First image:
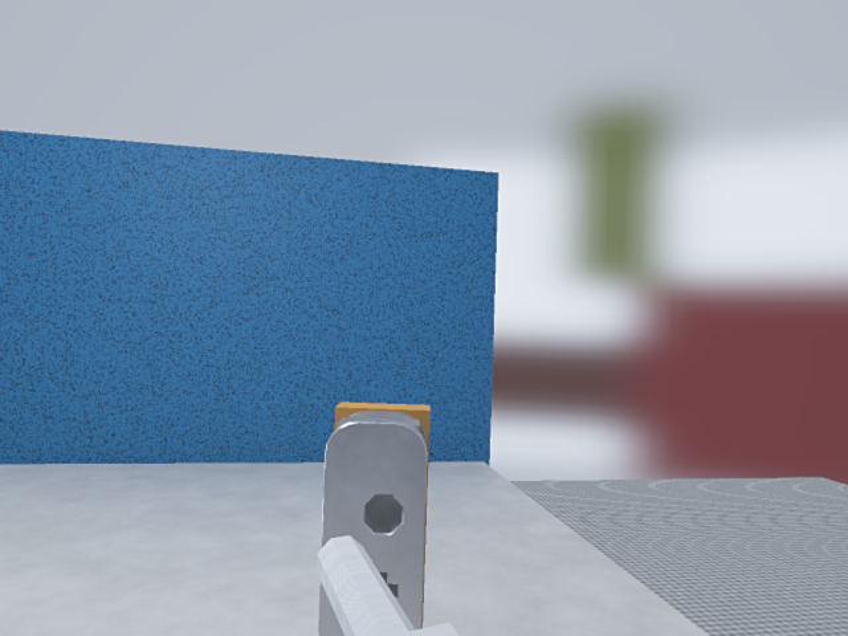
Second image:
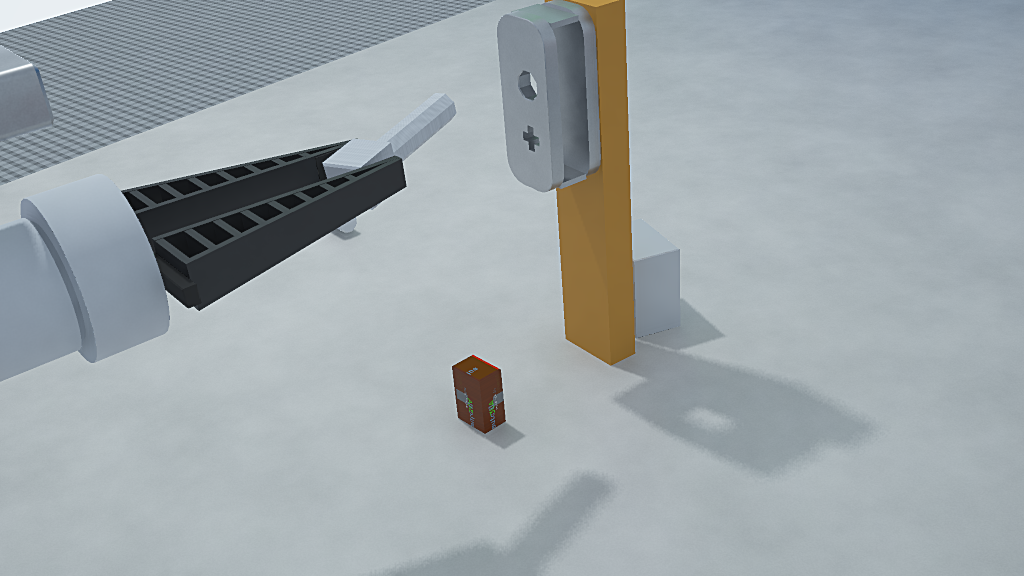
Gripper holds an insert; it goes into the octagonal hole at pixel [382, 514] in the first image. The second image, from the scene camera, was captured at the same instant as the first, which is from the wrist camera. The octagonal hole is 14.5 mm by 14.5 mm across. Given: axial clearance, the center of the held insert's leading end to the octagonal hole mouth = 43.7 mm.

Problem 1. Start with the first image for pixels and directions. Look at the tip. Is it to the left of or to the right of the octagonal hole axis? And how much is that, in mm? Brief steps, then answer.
Tip at (339, 557), octagonal hole at (382, 514)
Gap along the axis ≈ 43.7 mm
Pushed straight in, it lands at (354, 515)
Its miss has a component of 26.6 px left
Scale that way ≈ 2.63 px/mm
Offset = 26.6 / 2.63 = 10.1 mm
Answer: 10.1 mm left

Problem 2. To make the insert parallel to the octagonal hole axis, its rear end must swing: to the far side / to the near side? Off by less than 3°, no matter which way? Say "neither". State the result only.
neither

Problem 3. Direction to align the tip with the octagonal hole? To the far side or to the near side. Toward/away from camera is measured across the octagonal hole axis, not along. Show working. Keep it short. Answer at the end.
The first image: tip at (339, 557), octagonal hole at (382, 514)
The second image: tip at (444, 105), octagonal hole at (527, 85)
Let g be the gap along the axis, d the offset away from the first image's camera, and s the offset to the right in the first image
s ≈ -10.1 mm
In the first image it looks 15.2 mm out along the axis: 0.29 g + 0.95 d + 0.07 s = 15.2
In the second image it looks 41.8 mm out along the axis: 0.83 g + 0.35 d - 0.44 s = 41.8
Solving: g = 43.6 mm, d = 3.4 mm
Answer: near side

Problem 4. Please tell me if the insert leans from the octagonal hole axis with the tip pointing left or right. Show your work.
Tip at (339, 557)
30 mm back along its center line: (367, 610)
If it were straight, that would be at (323, 599)
The difference has a component of 45.0 px right
At about 3.8 px/mm, that's 45.0 / 3.8 = 11.8 mm
Its rear end leans asin(11.8 / 30) = 23° that way, so its tip points left
Answer: left
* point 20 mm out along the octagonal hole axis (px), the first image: (379, 531)
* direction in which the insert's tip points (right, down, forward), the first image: [-0.38, -0.10, 0.92]
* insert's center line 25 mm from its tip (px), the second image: (416, 128)
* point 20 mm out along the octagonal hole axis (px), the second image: (495, 96)
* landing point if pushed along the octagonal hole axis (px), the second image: (514, 82)
